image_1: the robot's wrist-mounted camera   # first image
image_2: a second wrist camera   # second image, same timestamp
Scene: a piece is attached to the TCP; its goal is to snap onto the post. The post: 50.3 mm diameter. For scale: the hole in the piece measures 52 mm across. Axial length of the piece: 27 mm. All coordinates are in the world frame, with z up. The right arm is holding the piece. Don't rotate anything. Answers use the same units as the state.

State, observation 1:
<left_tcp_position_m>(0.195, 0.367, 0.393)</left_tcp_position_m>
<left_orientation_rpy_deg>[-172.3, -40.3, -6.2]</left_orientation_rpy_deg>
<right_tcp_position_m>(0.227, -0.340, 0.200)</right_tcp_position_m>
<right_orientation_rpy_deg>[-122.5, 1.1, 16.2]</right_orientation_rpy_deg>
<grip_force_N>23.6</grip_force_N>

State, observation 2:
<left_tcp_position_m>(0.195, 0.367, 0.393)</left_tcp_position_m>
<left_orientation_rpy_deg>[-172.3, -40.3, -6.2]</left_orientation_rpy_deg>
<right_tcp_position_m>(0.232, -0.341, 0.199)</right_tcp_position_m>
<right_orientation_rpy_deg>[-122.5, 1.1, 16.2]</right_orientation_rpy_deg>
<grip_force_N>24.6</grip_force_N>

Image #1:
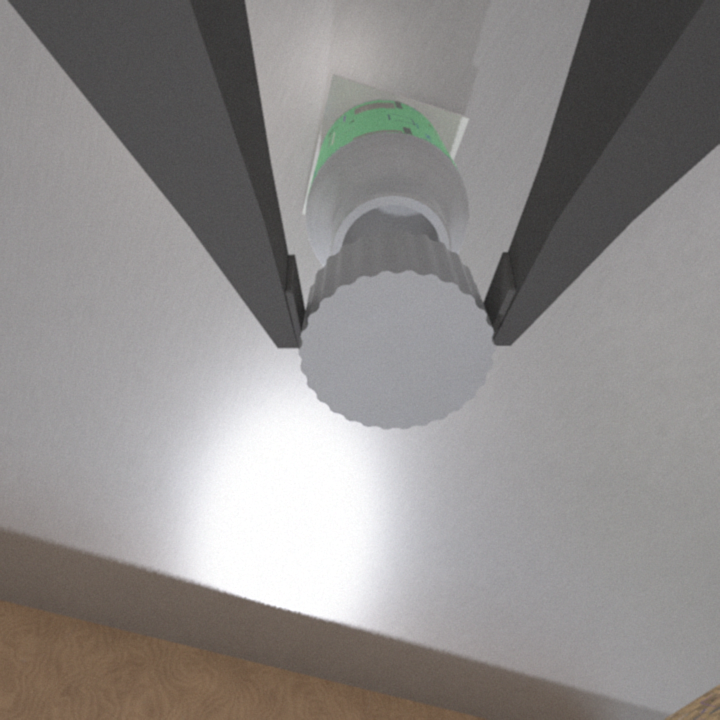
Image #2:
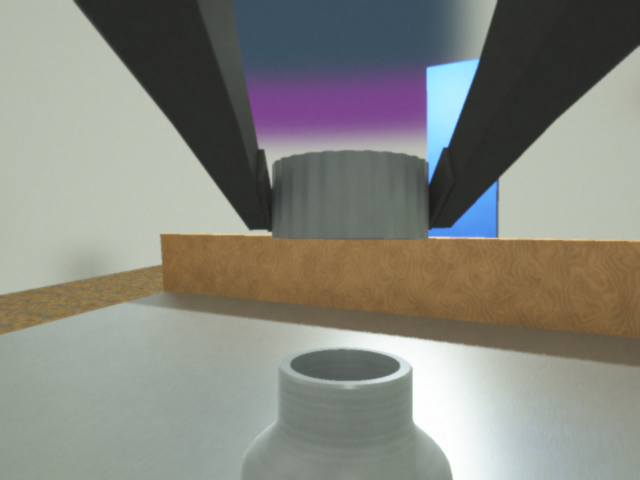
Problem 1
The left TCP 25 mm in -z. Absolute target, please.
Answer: (0.195, 0.367, 0.368)
